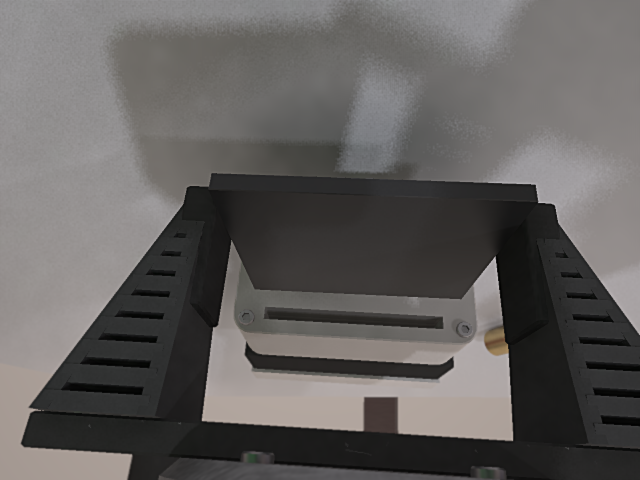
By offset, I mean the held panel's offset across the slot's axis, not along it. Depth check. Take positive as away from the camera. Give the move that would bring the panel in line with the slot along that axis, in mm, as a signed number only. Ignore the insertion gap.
-1.7

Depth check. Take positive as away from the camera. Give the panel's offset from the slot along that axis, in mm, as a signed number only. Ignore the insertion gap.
+1.7

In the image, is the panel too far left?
Yes

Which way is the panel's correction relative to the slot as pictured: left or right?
Right
